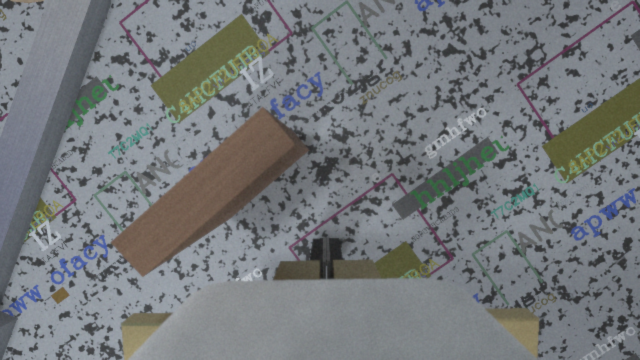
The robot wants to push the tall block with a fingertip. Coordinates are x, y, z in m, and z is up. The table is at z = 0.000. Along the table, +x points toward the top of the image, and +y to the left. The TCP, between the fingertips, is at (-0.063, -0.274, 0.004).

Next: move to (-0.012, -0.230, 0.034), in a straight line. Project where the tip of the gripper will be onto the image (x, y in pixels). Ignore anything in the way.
(223, 158)

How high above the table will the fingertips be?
0.034 m

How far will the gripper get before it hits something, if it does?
About 0.031 m

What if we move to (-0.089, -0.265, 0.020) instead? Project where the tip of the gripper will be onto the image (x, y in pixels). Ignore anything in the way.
(307, 314)
